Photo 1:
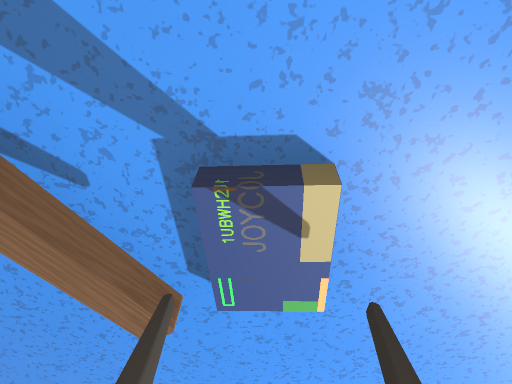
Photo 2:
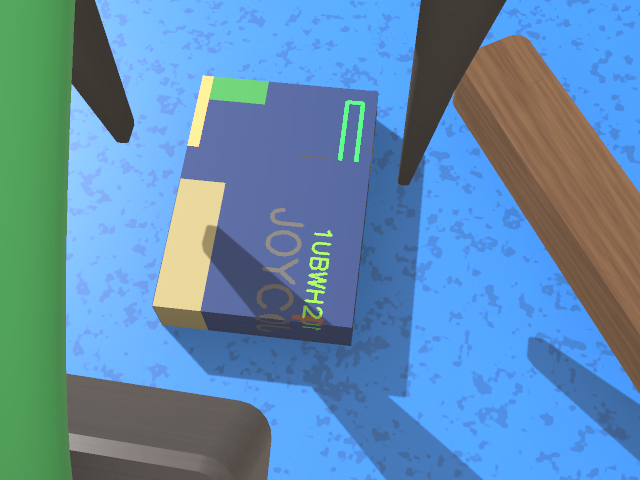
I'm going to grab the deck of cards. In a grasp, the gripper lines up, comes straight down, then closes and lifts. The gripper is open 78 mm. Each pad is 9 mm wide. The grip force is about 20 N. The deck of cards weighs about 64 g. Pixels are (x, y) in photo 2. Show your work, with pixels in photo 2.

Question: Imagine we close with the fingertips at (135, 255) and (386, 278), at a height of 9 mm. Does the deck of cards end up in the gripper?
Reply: Way in: clear.
The fingers overlap it by 8 mm from their tips.
Width at the pads: 58 mm
Once gripped, the pads press on it head-on.
Weight: about 64 g
Center of mass: (273, 204), 22 mm horizontally from the middle of where it's gripped
The pads can hold that.
Answer: Yes.
